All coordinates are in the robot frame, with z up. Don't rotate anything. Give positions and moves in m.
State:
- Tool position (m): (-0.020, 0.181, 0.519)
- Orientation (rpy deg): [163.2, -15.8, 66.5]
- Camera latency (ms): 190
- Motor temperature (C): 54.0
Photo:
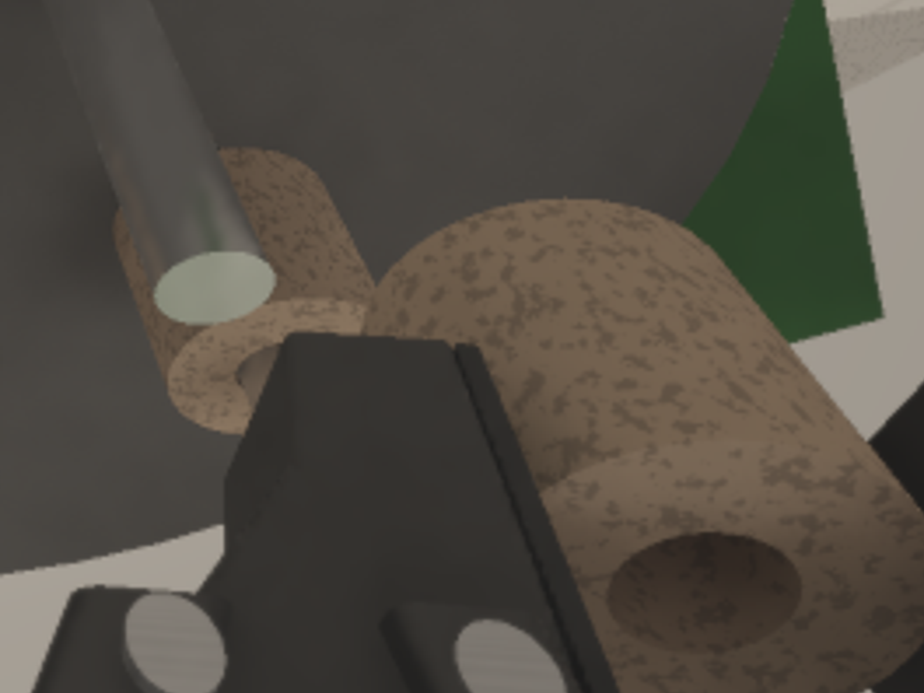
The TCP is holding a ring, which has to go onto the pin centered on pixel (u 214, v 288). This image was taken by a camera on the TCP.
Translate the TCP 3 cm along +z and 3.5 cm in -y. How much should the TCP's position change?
(0.000, -0.035, 0.030)
